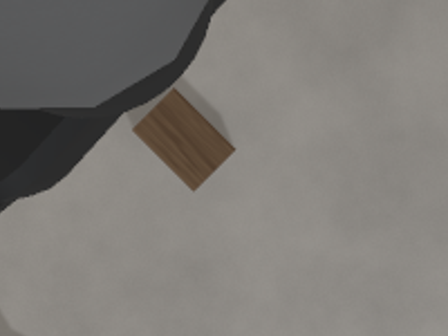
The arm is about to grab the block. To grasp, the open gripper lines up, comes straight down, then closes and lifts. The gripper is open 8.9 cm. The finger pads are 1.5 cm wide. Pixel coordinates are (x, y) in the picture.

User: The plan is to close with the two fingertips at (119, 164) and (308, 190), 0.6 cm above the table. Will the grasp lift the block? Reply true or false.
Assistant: false
